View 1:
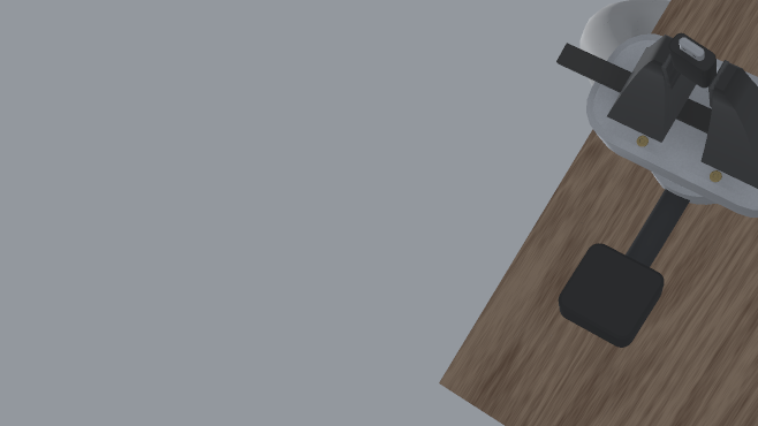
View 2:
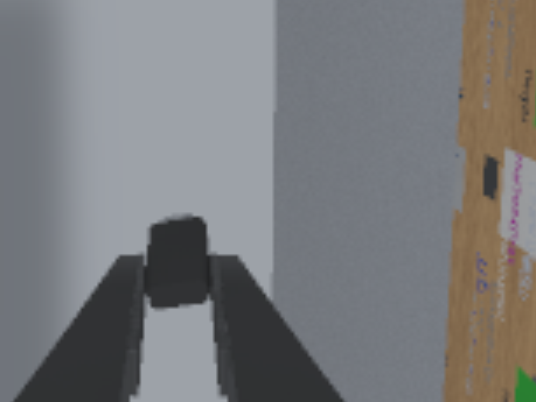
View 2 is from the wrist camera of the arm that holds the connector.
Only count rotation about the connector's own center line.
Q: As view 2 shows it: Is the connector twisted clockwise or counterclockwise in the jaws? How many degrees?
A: 9° counterclockwise

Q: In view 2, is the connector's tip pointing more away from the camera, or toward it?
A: away

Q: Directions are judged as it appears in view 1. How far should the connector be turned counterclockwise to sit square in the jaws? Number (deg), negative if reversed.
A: 9

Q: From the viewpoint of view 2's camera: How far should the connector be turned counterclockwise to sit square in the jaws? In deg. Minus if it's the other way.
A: -9

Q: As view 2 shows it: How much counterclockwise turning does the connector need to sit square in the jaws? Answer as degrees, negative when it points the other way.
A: -9
